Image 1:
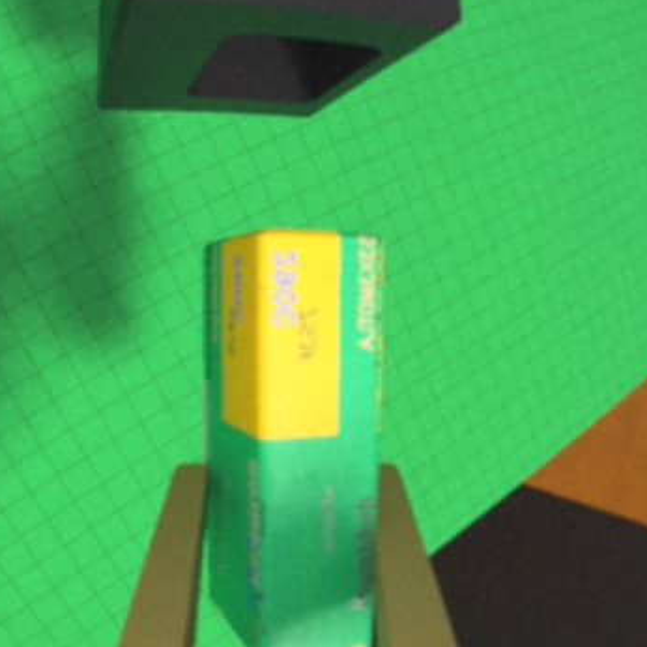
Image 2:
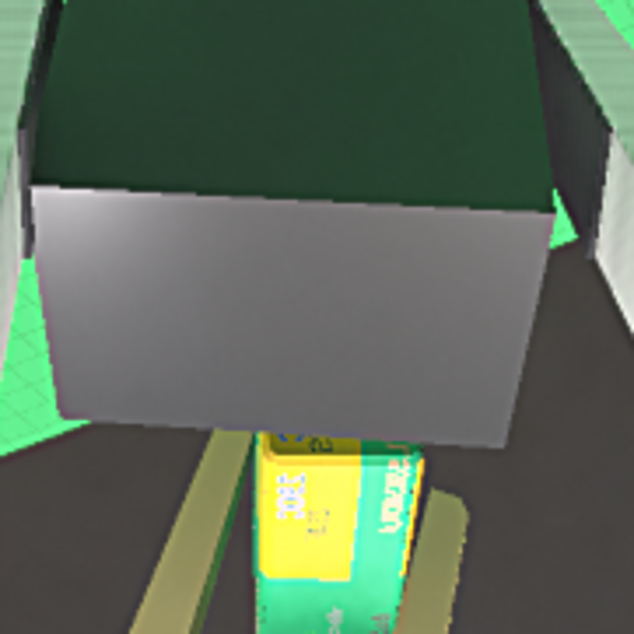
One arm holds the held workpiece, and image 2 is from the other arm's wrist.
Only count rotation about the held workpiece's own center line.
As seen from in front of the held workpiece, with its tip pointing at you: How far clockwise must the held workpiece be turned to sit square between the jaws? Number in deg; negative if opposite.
21

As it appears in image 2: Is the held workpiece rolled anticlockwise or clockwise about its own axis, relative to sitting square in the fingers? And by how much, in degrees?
Anticlockwise, 21 deg
